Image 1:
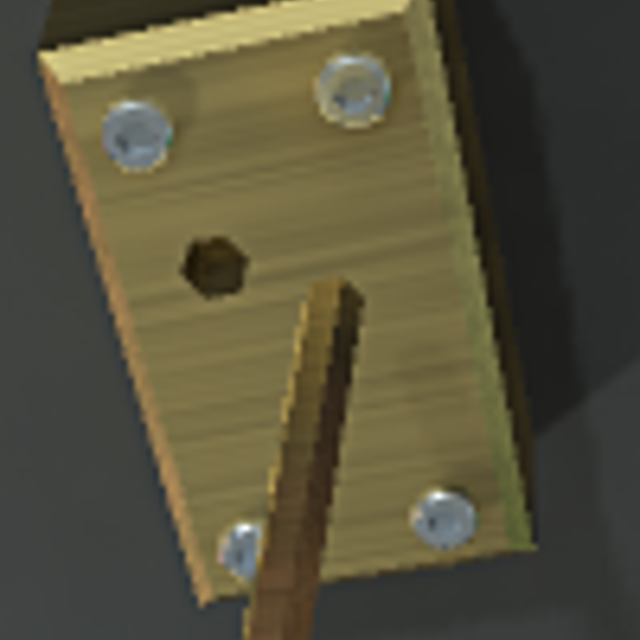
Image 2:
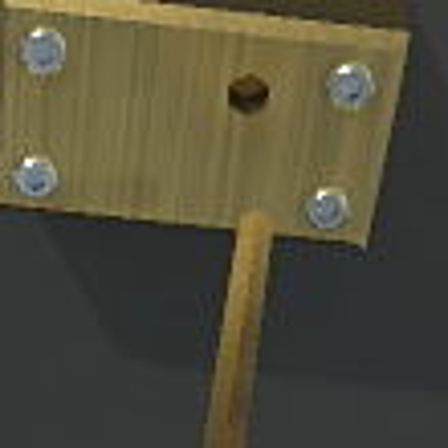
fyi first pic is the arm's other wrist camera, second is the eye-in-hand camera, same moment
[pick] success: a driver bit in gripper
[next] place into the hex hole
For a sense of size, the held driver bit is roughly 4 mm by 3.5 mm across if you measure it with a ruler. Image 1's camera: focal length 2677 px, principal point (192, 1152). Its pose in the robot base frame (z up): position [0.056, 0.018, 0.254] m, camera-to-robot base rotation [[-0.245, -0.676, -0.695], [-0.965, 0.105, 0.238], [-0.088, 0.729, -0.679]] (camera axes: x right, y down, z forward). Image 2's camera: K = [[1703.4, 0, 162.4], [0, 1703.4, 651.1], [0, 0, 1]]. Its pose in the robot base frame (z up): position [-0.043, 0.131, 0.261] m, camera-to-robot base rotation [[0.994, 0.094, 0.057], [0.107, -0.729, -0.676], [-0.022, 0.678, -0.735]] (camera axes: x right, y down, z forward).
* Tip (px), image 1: (333, 300)
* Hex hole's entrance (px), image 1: (215, 267)
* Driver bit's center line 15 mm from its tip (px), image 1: (308, 451)
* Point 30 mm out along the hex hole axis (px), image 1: (174, 521)
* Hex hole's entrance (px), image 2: (248, 95)
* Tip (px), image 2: (256, 226)
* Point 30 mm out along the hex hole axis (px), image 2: (253, 236)
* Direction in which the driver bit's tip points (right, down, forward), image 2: [0.10, -0.61, 0.78]
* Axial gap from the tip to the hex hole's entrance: 11.0 mm
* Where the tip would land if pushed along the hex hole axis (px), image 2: (254, 176)
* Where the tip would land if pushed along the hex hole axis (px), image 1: (342, 215)

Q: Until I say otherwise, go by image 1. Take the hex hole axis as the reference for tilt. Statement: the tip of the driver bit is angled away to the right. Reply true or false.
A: true

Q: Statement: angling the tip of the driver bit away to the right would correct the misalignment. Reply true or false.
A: false

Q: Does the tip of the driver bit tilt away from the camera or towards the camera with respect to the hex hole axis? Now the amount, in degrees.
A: 6° towards

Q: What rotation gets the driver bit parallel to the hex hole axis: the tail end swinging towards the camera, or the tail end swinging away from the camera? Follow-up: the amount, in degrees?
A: 6° towards

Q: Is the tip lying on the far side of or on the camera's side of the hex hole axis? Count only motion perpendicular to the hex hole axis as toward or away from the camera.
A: Camera's side

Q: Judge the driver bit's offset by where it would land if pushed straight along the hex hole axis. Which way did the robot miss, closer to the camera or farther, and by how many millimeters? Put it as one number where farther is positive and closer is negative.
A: -5.0 mm
